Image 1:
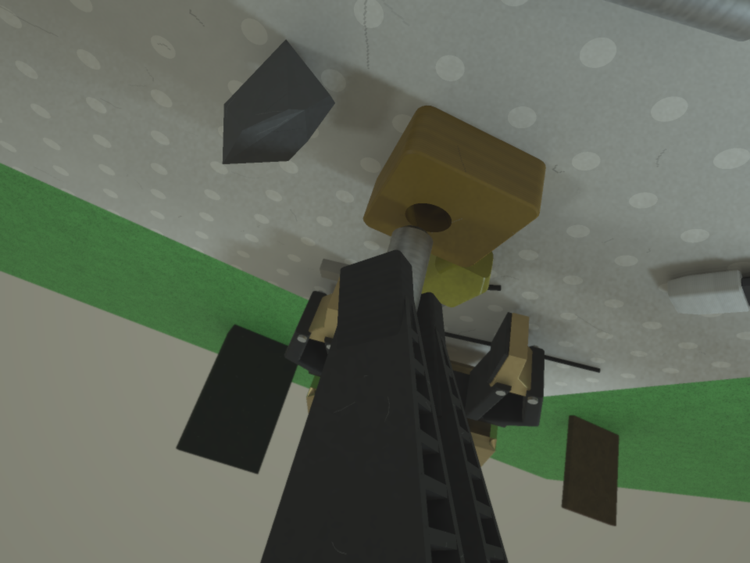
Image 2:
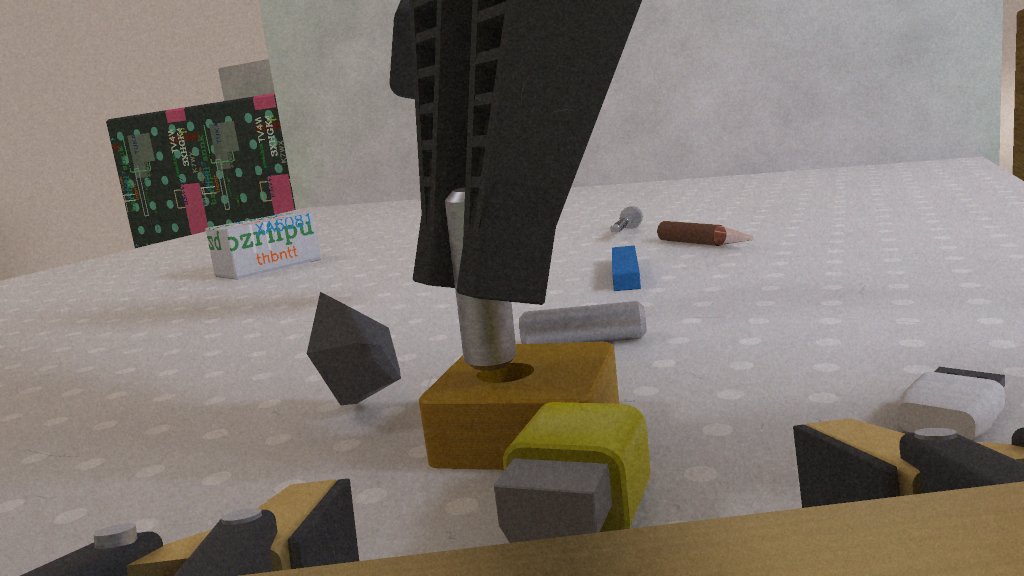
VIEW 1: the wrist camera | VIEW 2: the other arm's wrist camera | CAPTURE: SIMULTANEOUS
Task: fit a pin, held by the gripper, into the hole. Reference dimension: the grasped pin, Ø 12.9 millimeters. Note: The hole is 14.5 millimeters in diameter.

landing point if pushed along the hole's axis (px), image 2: [492, 379]

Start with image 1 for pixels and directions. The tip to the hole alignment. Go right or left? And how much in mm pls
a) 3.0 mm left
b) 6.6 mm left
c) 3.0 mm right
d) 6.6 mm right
c

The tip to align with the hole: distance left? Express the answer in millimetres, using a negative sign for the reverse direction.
-3.0
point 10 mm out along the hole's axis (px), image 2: [500, 333]
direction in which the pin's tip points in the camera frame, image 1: [0.25, -0.88, 0.40]
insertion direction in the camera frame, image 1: [0.27, -0.86, 0.43]
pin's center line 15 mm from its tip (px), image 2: [484, 304]
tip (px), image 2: [490, 364]
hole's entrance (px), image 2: [505, 372]
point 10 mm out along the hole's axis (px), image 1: [420, 245]
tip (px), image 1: [413, 233]

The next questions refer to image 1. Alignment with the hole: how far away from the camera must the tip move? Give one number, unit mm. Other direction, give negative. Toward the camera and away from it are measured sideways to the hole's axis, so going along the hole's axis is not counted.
-4.2

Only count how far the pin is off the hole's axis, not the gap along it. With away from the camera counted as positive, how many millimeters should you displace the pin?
-4.2 mm
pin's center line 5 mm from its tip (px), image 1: [410, 247]
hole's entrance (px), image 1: [428, 218]

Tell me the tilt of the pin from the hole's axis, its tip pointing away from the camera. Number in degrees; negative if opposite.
-2

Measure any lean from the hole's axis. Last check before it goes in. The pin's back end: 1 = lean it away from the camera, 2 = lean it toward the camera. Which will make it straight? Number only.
2
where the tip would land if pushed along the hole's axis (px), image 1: [416, 223]

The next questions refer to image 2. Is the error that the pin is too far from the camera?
No
